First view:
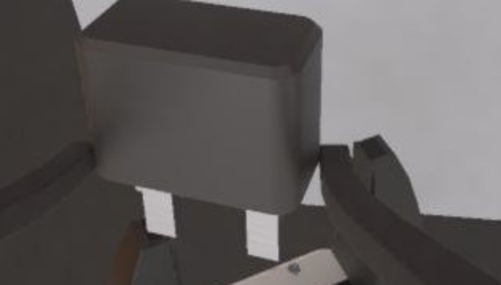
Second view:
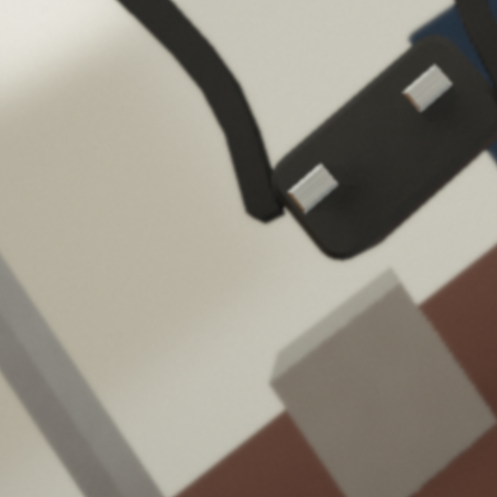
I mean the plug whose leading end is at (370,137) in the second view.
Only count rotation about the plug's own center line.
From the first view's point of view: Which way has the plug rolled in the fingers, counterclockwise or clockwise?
clockwise
